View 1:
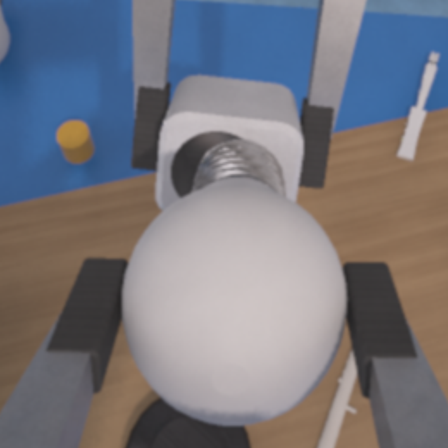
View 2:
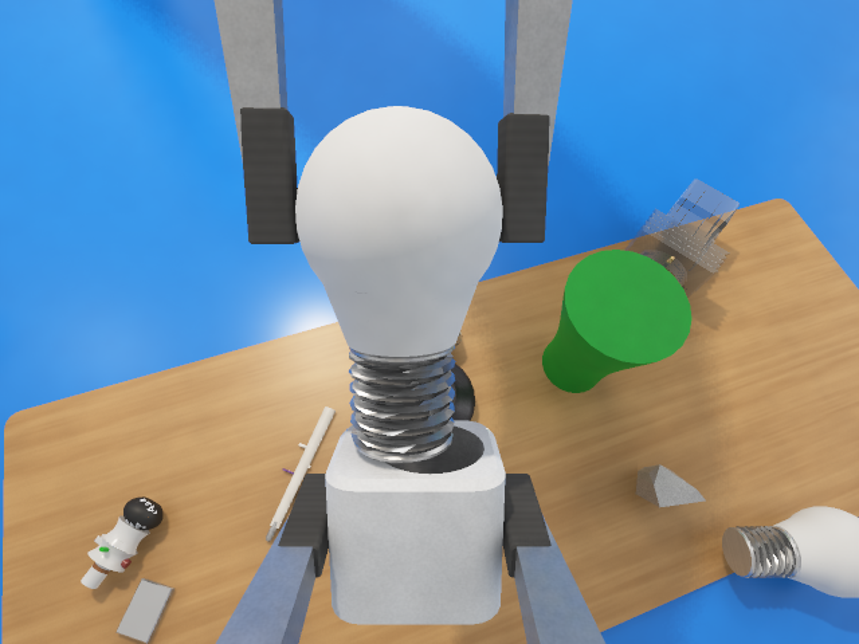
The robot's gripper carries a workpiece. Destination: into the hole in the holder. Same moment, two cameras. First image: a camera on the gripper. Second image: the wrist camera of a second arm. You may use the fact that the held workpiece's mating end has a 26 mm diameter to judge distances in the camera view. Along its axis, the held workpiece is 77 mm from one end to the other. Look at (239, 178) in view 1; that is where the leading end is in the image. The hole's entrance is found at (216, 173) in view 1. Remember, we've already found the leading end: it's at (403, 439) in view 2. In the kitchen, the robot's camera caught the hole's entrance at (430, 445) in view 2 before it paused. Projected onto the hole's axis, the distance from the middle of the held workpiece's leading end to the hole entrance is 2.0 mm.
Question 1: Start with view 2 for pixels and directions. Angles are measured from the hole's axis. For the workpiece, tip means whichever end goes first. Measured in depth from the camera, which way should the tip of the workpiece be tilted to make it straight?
Toward the camera
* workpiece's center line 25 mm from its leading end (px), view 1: (237, 222)
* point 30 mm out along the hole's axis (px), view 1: (209, 229)
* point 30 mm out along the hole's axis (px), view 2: (430, 330)
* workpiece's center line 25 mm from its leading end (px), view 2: (401, 343)
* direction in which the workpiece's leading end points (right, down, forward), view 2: [0.00, 0.97, 0.24]
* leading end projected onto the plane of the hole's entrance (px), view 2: (403, 446)
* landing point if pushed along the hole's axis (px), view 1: (239, 175)
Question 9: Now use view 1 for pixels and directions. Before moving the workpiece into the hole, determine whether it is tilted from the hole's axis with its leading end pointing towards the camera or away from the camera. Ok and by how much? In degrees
away, 2°
